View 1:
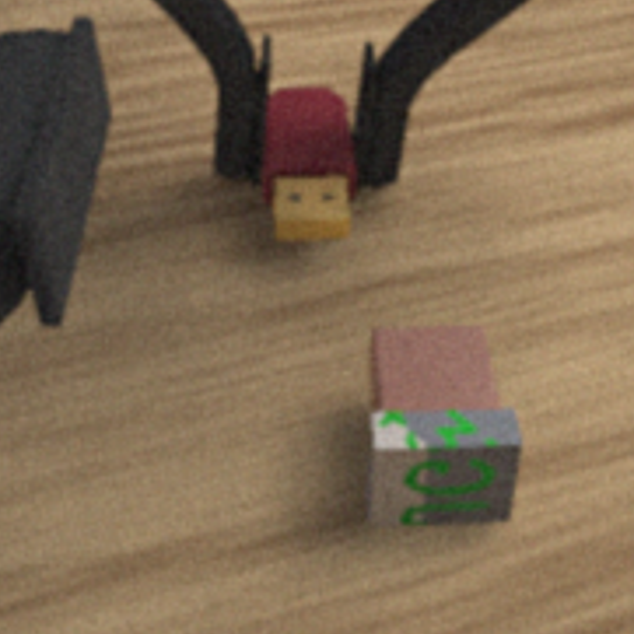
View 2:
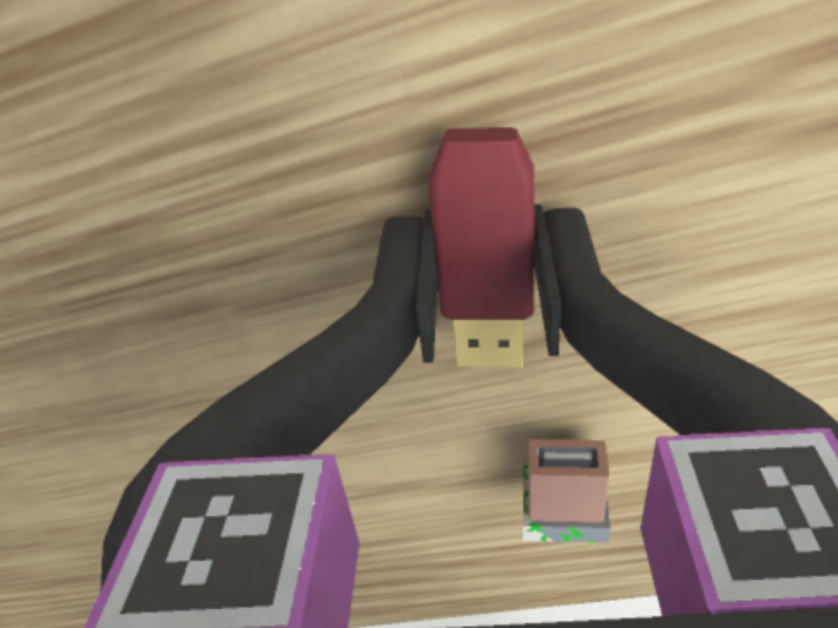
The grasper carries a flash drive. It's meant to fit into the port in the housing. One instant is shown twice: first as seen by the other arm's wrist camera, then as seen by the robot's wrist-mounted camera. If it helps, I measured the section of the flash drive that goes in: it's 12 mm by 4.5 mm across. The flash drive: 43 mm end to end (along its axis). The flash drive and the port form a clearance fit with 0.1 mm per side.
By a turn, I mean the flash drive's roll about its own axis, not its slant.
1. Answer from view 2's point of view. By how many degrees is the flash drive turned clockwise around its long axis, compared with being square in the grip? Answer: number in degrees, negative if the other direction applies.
5
